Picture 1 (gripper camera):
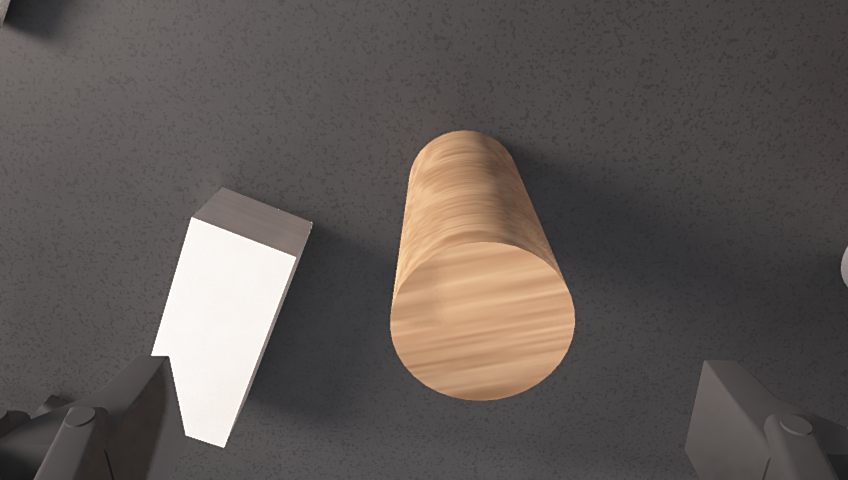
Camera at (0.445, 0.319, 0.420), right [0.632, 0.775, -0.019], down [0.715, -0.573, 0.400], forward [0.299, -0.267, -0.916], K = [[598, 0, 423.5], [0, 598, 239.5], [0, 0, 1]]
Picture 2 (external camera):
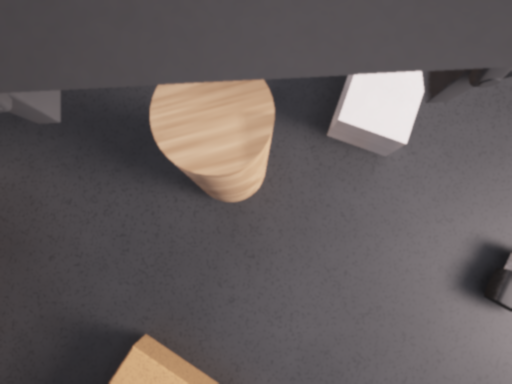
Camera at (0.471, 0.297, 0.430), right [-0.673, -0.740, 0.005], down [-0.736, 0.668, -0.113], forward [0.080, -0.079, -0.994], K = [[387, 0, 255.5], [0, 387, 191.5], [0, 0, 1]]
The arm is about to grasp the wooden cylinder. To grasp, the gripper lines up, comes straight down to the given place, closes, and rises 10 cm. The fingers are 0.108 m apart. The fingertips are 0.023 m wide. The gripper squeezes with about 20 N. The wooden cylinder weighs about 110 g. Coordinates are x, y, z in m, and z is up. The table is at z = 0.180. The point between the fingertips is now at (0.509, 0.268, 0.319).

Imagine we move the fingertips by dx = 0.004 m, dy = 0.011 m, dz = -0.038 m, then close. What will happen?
It's held firmly, and lifts cleanly.
